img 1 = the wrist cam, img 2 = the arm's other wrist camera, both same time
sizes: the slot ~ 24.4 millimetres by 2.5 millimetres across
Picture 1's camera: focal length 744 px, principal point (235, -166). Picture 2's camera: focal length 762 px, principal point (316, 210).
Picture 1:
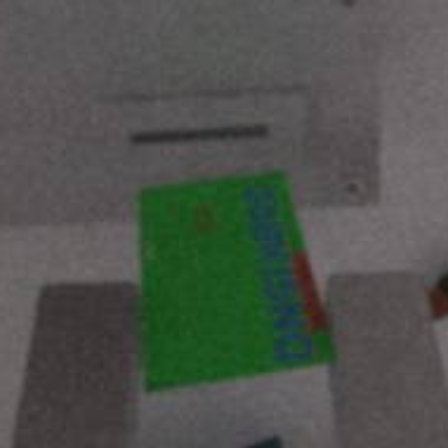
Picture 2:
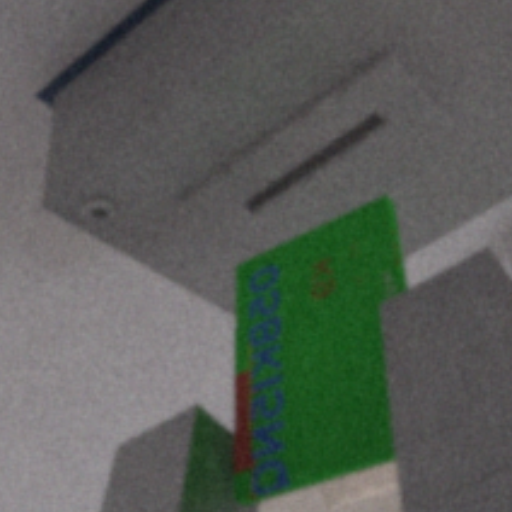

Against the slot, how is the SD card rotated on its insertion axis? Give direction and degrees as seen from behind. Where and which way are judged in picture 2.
Clockwise 2°
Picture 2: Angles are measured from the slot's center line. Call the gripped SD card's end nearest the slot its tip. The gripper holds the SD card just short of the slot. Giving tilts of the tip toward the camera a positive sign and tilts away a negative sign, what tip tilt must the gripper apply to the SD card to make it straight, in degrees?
-4°
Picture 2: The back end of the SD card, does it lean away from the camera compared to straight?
Yes
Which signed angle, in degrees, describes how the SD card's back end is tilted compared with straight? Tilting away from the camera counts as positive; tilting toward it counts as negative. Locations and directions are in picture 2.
+4°
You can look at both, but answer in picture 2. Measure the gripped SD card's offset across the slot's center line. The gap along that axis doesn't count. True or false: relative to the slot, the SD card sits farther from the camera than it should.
True
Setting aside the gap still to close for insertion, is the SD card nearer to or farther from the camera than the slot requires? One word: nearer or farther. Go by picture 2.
farther
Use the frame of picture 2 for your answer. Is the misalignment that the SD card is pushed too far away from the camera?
Yes
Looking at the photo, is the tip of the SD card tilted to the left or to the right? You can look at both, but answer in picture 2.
To the right.
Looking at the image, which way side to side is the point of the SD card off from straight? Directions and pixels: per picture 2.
Right
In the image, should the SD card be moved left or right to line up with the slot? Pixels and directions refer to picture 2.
Right
